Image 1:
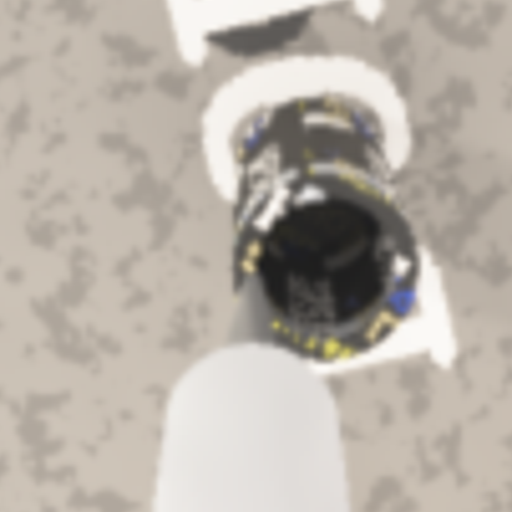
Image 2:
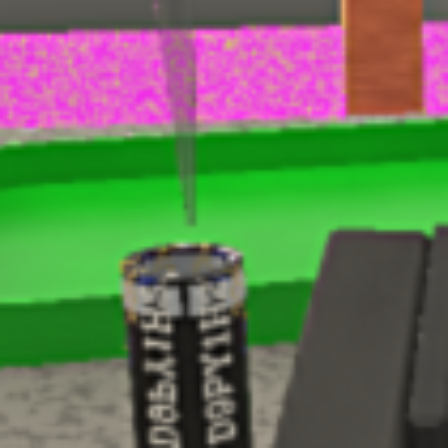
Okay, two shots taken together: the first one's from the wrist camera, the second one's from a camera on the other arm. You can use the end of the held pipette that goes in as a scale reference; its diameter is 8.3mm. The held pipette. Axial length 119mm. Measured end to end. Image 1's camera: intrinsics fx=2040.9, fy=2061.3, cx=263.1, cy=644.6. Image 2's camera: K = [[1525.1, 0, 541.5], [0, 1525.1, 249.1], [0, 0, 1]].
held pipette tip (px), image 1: [251, 280]
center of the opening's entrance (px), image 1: [326, 270]
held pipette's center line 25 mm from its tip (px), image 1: [251, 342]
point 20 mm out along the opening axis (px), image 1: [332, 314]
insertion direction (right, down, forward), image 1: [-0.01, -0.38, 0.92]
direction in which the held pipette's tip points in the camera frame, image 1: [-0.01, -0.40, 0.92]
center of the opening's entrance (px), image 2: [182, 260]
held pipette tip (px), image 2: [191, 224]
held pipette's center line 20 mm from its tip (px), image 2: [183, 112]
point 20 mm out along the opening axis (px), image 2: [174, 146]
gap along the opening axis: 3.9 mm
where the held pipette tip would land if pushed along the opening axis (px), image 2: [193, 246]
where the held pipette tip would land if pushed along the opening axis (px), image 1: [251, 272]

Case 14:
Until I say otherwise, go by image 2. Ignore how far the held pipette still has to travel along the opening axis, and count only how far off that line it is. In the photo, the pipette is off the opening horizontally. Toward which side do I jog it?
The left side

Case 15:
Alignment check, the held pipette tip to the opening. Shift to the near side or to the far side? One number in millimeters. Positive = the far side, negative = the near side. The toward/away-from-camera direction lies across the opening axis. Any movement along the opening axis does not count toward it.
-7.8

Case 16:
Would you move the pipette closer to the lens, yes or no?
Yes

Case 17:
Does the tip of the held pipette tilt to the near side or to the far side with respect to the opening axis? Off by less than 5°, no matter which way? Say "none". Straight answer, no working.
none

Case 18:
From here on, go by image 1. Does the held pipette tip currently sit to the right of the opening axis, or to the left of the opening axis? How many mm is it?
left, 8.0 mm

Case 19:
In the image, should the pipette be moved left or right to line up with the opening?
Right
